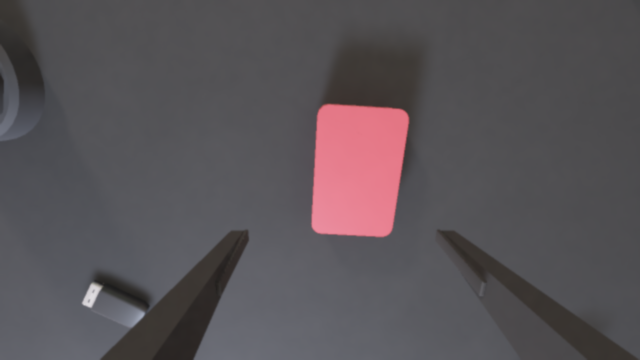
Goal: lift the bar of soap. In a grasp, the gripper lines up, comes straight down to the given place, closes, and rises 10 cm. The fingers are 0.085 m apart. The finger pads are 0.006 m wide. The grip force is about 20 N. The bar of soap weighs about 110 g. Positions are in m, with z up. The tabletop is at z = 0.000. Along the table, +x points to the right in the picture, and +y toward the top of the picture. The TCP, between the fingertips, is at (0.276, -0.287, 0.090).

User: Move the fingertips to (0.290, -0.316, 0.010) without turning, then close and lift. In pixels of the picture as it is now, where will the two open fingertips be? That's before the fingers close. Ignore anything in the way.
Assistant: (296, 217) and (405, 217)

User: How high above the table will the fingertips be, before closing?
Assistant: 0.010 m

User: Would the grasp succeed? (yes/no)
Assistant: yes

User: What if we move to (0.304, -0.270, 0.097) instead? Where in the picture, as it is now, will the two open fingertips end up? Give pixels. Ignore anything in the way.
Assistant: (310, 207) and (517, 207)

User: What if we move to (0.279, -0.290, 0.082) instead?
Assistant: (261, 233) and (435, 233)

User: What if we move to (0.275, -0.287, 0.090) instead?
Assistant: (246, 234) and (433, 234)

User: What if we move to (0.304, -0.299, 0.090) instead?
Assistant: (311, 258) and (493, 258)
